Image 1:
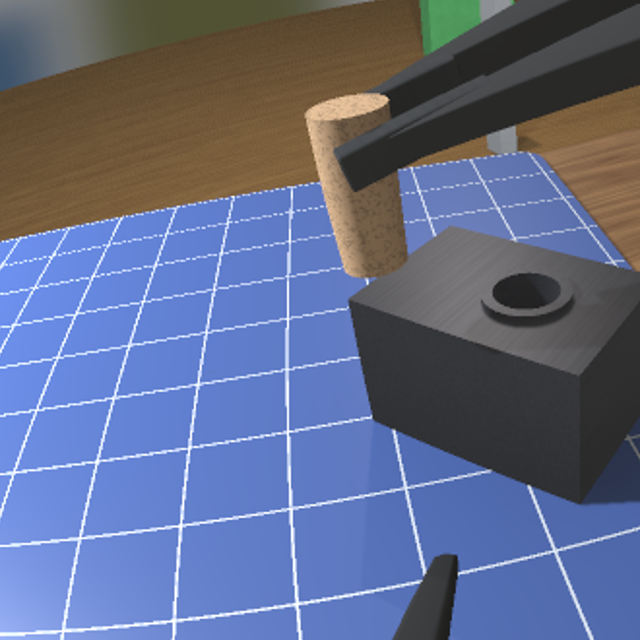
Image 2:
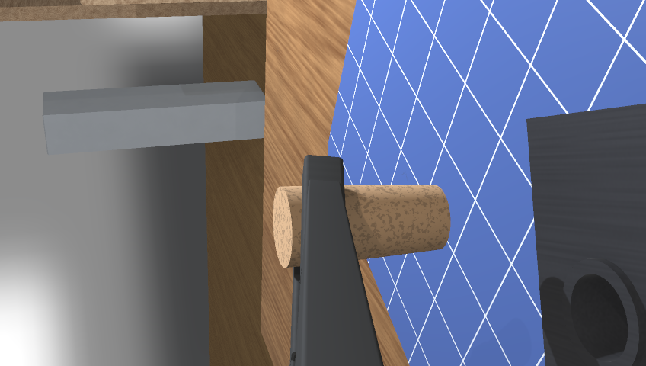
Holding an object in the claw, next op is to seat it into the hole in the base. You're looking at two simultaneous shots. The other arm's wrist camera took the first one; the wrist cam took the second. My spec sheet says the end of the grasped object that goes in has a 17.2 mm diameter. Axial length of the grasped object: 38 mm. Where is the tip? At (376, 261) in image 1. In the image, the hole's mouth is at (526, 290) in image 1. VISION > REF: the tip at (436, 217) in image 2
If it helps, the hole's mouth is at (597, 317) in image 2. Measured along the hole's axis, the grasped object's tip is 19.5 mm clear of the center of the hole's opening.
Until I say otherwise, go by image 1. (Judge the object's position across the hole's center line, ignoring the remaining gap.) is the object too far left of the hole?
yes
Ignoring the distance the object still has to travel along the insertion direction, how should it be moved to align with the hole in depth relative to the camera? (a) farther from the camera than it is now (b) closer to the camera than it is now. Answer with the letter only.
a
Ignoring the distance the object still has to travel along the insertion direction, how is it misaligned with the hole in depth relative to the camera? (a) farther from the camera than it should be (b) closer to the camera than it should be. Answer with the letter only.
b
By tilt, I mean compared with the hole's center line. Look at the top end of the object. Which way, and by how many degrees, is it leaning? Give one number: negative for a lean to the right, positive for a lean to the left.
+3°
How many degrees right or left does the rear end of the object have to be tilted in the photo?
3° right.
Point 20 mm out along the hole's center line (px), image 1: (523, 222)
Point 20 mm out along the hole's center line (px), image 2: (512, 332)
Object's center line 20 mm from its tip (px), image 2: (356, 222)
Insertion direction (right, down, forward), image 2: [0.95, -0.09, 0.29]
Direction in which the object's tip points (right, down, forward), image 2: [0.96, -0.04, 0.29]
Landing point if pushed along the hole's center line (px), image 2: (508, 208)
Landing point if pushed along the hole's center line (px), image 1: (387, 330)
